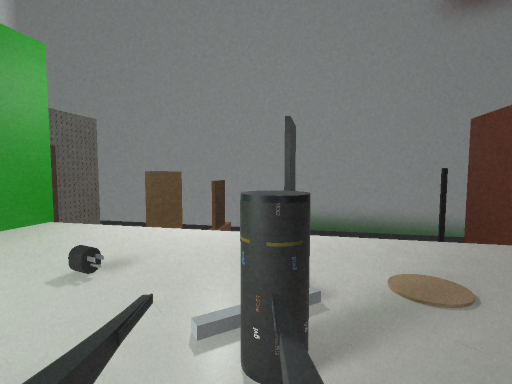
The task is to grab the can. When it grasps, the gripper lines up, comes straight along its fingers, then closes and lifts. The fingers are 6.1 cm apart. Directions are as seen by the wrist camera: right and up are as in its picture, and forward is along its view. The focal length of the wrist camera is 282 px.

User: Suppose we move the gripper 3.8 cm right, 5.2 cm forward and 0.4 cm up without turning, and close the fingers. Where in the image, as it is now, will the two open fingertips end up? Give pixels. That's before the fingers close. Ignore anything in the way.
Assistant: [234, 265] and [321, 265]

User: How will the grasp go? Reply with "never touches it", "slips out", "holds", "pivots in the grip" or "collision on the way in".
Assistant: slips out
